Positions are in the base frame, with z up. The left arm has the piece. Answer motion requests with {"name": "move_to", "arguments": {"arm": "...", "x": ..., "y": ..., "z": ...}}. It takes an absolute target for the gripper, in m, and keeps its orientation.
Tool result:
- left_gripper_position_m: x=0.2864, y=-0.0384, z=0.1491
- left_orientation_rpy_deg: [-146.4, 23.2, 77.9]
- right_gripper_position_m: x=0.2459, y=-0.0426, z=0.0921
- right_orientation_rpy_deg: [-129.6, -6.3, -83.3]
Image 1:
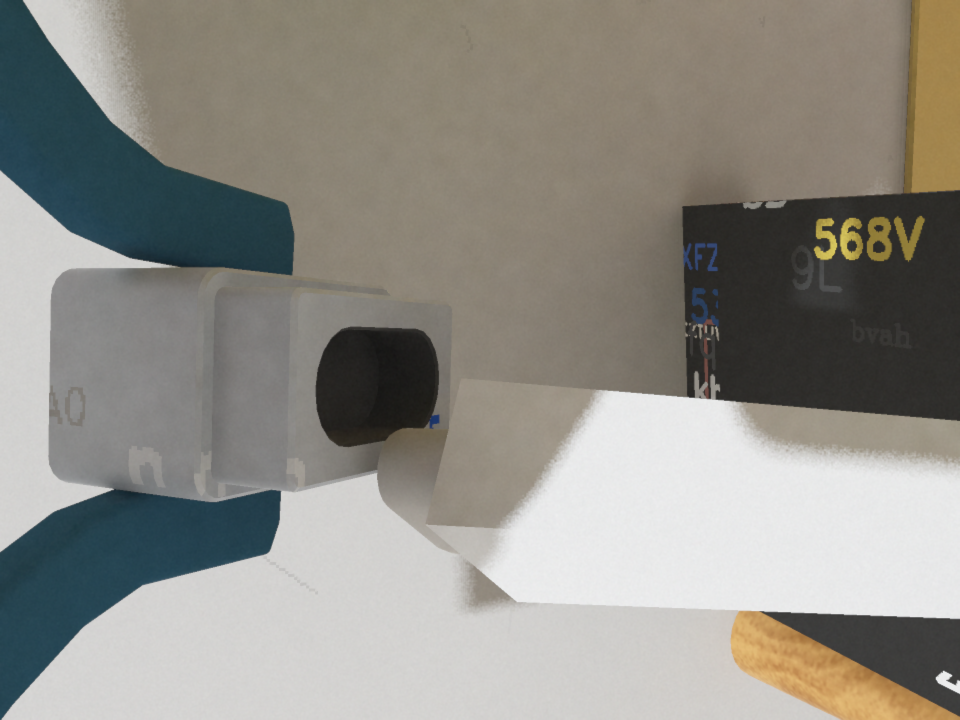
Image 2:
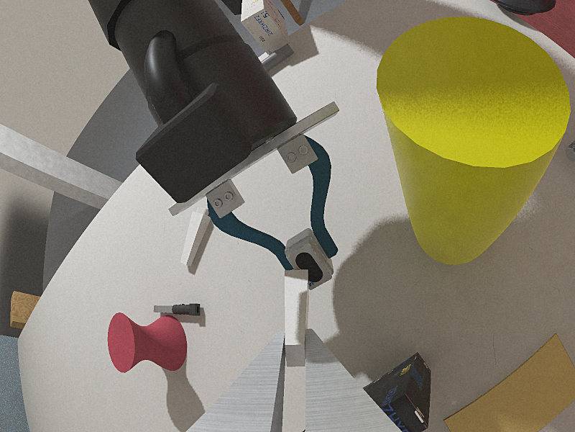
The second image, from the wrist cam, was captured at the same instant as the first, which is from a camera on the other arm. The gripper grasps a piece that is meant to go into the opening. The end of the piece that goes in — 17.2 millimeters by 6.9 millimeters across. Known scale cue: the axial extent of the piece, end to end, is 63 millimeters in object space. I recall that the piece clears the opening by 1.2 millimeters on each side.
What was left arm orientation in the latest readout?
[-146.4, 23.2, 77.9]
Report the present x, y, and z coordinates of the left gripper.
x=0.2864, y=-0.0384, z=0.1491
